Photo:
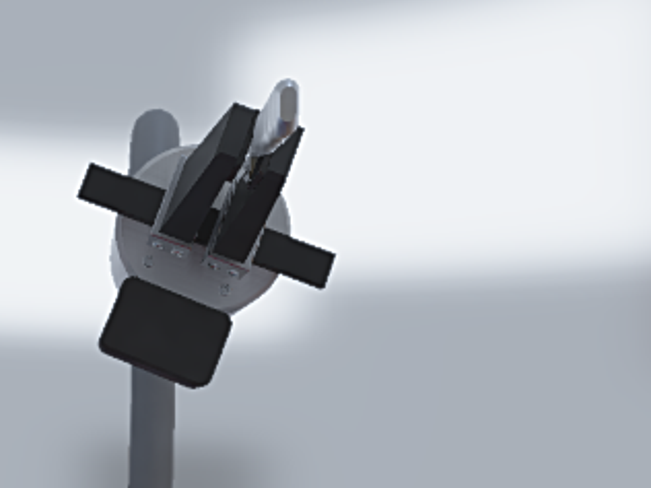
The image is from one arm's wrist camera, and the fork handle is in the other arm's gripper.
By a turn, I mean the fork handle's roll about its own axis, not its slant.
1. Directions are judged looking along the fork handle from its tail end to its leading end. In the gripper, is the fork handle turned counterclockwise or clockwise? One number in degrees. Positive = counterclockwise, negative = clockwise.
-21
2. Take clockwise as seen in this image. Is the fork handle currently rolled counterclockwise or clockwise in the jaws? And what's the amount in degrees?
21 degrees counterclockwise
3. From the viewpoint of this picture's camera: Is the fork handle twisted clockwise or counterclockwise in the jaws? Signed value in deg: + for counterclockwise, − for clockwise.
21
